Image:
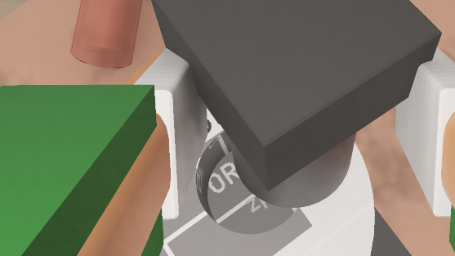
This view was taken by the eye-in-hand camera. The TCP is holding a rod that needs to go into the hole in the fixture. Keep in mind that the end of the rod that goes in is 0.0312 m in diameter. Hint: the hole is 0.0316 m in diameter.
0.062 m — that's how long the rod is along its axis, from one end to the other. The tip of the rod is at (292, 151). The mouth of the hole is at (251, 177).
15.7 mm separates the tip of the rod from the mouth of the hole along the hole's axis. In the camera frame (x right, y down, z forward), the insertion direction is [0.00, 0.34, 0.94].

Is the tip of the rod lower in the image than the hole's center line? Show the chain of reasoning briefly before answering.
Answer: Bottom at (292, 151), hole at (251, 177)
Gap along the axis ≈ 15.7 mm
Pushed straight in, it lands at (292, 162)
Its miss has a component of 14.8 px toward the top of the picture
Scale that way ≈ 3.47 px/mm
Offset = 14.8 / 3.47 = 4.3 mm
So: no
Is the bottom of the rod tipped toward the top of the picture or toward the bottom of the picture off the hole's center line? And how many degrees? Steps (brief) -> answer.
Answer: Bottom at (292, 151)
50 mm back along its center line: (292, 46)
If it were straight, that would be at (292, 94)
The difference has a component of 49.7 px toward the top of the picture
At about 4.88 px/mm, that's 49.7 / 4.88 = 10.2 mm
Its upper end leans asin(10.2 / 50) = 12° that way, so its bottom points toward the bottom of the picture
So: down, 12°
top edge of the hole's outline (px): (252, 124)
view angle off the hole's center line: 11°
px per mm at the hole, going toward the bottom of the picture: 3.5
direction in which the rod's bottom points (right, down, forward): [0.00, 0.52, 0.85]
